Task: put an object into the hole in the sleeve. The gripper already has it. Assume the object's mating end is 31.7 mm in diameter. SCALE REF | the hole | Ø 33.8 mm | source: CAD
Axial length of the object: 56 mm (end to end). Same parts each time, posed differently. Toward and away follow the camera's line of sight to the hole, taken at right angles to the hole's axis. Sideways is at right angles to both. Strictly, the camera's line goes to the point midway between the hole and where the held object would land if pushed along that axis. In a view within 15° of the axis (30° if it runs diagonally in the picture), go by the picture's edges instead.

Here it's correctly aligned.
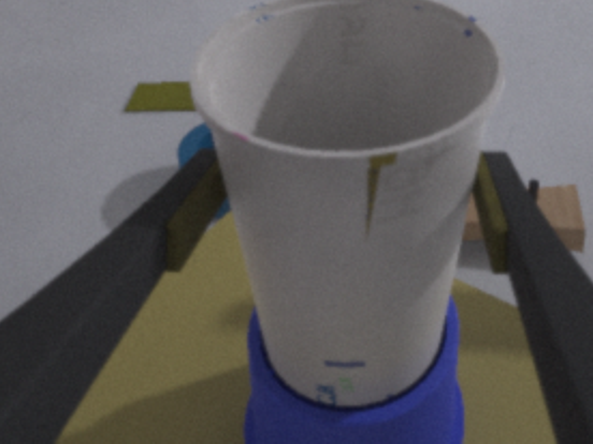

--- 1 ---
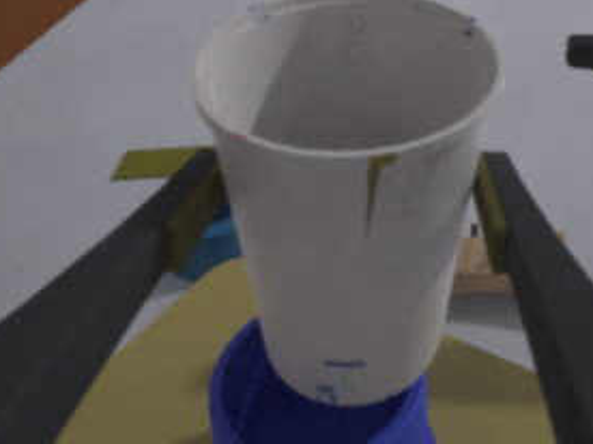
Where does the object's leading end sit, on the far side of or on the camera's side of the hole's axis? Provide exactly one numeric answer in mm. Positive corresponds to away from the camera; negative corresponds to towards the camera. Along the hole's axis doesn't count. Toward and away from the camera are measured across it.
4
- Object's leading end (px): (354,321)

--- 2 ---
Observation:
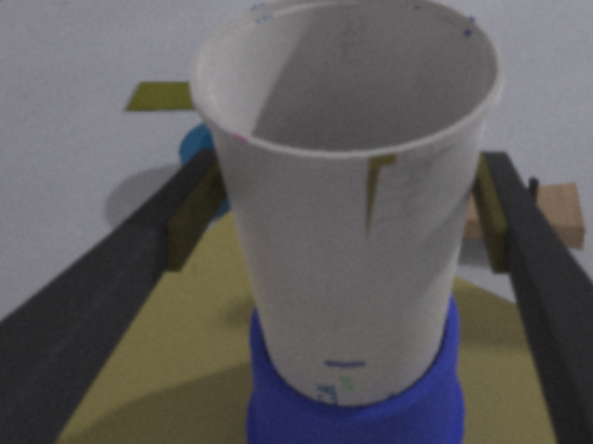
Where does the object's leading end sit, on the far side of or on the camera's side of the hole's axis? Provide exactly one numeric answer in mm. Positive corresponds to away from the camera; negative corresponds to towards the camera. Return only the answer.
-1
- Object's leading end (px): (355,320)

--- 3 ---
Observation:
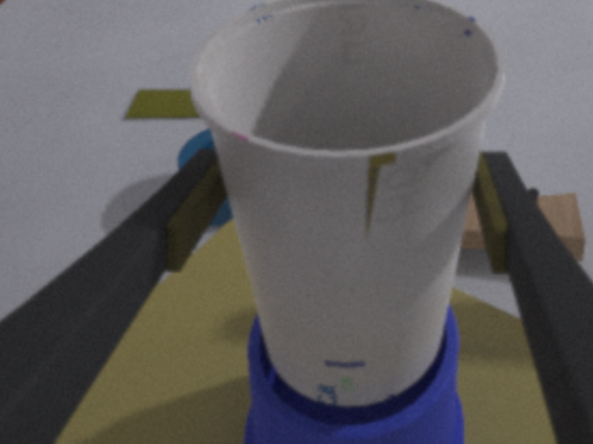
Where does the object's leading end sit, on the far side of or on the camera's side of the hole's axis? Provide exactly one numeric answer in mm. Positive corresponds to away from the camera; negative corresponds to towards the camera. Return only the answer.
1
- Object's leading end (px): (354,321)

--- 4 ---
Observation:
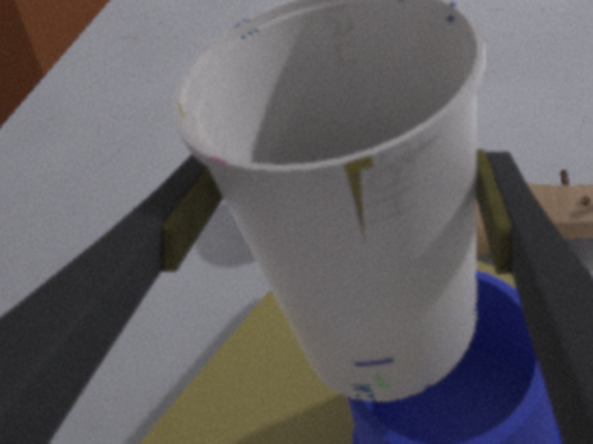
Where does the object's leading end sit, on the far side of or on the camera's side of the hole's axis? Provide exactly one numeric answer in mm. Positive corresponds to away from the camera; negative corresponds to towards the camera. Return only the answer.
2
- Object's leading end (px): (389,315)

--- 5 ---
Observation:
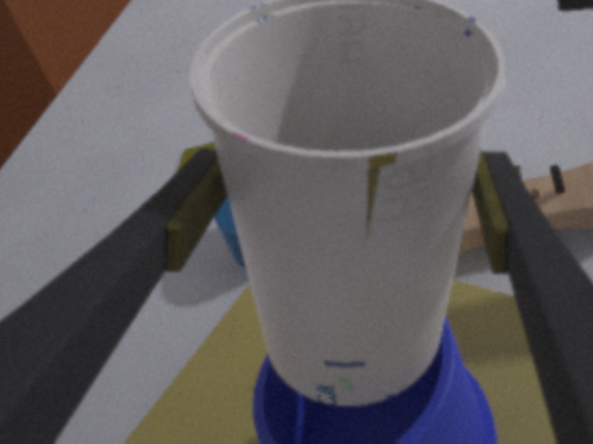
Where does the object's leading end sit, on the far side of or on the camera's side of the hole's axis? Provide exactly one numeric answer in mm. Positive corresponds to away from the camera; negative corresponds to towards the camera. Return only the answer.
2
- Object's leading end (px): (354,321)
